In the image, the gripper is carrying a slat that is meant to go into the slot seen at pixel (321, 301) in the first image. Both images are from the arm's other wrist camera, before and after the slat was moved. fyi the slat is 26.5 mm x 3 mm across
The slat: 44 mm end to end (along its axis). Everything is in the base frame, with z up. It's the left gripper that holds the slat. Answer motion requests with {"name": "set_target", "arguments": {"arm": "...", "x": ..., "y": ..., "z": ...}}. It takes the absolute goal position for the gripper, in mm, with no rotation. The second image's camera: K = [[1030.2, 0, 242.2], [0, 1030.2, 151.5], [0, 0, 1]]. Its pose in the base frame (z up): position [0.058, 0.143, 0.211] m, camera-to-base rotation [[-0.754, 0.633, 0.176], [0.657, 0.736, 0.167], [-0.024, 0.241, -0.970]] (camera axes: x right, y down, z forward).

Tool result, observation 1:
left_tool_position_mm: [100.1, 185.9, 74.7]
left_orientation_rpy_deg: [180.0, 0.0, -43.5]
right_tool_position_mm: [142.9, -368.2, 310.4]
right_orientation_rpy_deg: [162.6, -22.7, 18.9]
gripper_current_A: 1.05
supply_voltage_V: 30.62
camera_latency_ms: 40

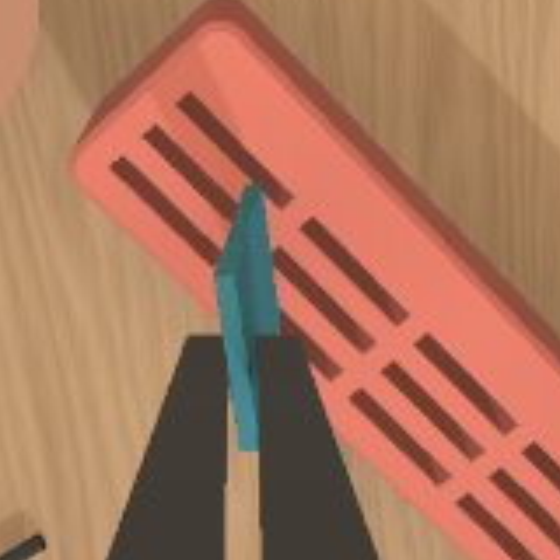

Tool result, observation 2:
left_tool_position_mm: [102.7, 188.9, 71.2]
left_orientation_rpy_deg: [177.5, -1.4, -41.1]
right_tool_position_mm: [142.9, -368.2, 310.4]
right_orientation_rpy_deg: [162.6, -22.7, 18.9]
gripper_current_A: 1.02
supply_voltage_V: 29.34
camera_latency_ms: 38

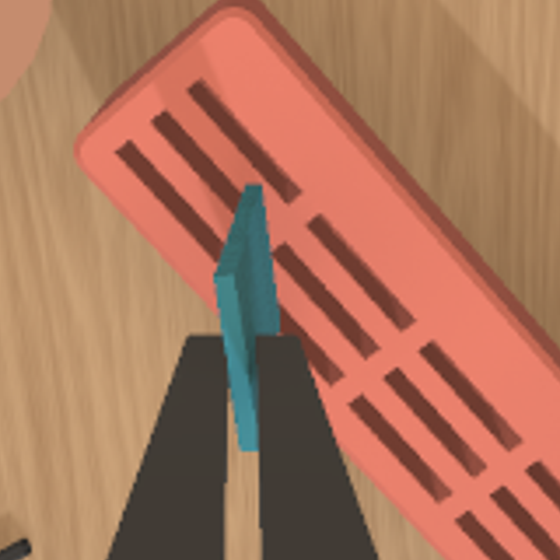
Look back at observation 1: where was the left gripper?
[100.1, 185.9, 74.7]
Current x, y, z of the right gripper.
[142.9, -368.2, 310.4]
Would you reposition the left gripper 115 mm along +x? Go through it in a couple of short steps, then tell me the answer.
Now at [102.7, 188.9, 71.2]
Move by [115.0, 0.0, 0.0]
x: 102.7 + 115.0 = 217.7
y: 188.9 + 0.0 = 188.9
z: 71.2 + 0.0 = 71.2
Answer: {"name": "set_target", "arguments": {"arm": "left", "x": 217.7, "y": 188.9, "z": 71.2}}
